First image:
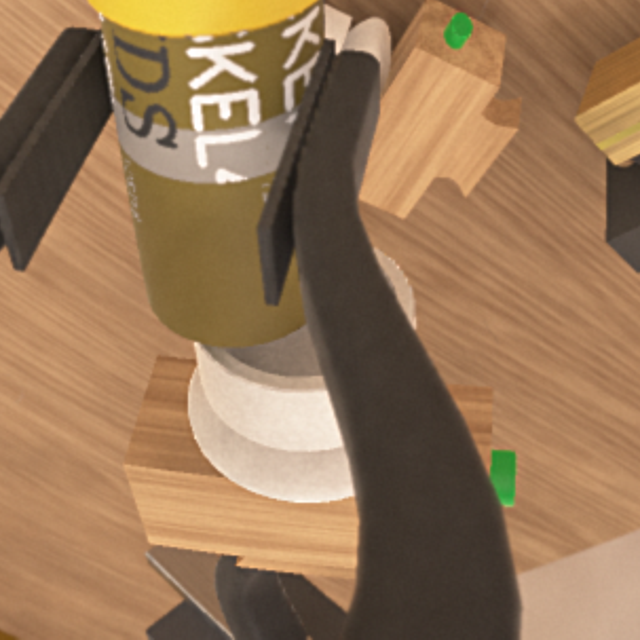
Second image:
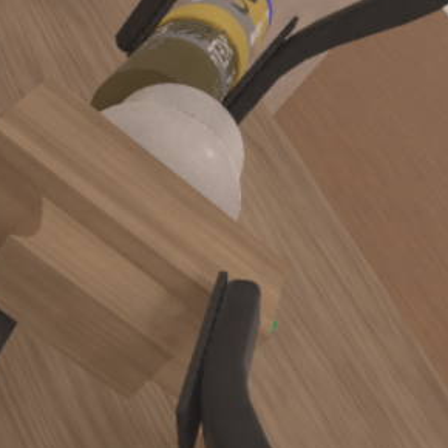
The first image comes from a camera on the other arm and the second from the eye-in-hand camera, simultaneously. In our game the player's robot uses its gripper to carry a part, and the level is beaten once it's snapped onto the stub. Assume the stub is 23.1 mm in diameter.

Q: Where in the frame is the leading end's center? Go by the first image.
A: (302, 303)
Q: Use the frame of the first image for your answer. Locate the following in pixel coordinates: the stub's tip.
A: (238, 278)
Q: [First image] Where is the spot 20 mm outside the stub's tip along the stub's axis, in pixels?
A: (253, 386)
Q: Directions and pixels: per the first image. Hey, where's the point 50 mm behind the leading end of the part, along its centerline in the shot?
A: (321, 521)
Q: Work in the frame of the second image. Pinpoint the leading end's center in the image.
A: (174, 150)
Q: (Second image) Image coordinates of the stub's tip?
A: (143, 124)
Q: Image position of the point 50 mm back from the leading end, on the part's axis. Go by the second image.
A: (87, 292)
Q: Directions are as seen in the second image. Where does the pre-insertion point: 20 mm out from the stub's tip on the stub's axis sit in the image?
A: (113, 164)
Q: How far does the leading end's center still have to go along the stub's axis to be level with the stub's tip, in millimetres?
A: 2.4 mm
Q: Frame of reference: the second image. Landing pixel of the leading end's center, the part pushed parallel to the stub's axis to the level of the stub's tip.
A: (176, 145)
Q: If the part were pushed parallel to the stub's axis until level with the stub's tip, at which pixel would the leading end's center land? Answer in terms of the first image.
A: (301, 289)
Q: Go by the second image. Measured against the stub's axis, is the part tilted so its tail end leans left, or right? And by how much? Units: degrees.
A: Left, 1 degree
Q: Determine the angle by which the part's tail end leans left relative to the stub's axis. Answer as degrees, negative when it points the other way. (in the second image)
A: 1
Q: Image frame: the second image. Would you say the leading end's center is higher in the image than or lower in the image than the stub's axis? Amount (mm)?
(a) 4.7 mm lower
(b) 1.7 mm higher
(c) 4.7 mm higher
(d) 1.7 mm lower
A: a
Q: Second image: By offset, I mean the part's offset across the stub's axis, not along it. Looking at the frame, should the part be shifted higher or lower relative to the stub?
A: Higher
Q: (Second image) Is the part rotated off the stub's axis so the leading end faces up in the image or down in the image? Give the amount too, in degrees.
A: Up, 1 degree
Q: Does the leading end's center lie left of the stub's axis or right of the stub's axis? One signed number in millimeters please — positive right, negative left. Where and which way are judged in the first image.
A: 7.4
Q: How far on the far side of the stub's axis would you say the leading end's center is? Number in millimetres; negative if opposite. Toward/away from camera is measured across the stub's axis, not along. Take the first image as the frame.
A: -2.9
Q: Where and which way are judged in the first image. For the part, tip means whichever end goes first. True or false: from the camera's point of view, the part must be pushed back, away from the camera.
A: True
